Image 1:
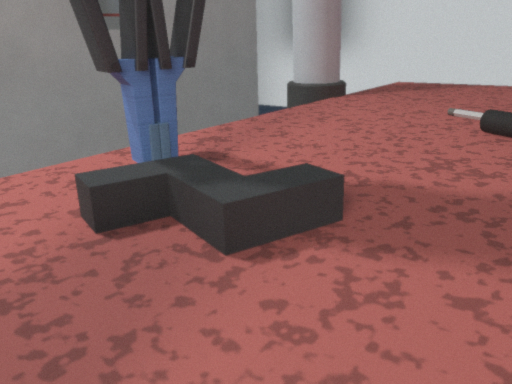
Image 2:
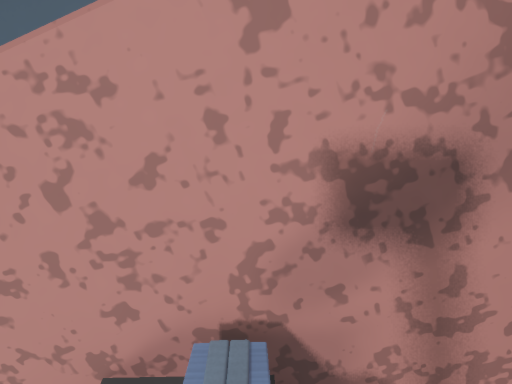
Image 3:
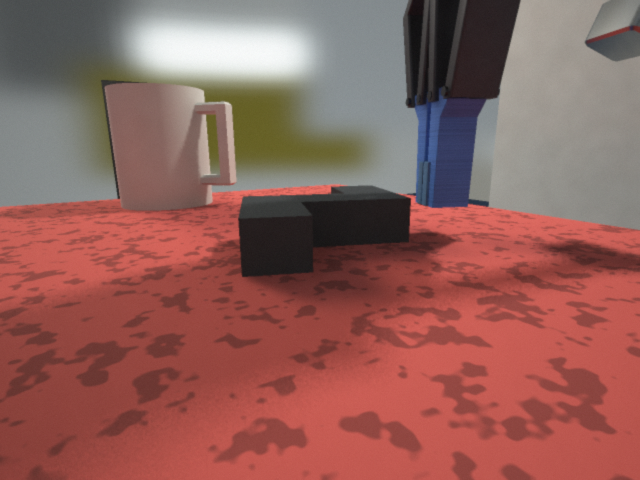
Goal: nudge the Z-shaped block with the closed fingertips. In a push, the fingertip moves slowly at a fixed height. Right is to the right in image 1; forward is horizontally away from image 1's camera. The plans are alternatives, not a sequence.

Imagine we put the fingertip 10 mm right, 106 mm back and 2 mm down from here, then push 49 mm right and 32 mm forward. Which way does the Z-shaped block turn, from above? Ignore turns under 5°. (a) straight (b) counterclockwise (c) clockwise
b

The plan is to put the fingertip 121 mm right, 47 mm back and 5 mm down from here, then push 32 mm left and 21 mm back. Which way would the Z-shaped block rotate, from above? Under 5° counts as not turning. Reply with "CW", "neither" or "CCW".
CW

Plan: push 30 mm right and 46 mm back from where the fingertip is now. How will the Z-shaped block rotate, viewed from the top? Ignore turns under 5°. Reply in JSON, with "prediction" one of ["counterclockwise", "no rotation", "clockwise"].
{"prediction": "no rotation"}

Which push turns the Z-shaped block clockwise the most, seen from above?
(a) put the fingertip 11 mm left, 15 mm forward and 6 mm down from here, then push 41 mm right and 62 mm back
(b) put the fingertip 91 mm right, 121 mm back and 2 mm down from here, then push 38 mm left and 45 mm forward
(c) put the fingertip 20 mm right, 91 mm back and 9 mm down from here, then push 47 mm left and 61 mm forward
(c)

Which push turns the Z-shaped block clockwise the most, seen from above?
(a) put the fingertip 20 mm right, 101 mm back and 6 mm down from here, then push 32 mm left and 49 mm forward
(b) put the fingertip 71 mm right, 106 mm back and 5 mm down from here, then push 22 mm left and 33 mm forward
(a)

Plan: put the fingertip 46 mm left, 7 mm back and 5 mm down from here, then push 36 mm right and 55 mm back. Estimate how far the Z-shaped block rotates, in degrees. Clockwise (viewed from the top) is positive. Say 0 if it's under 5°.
-19
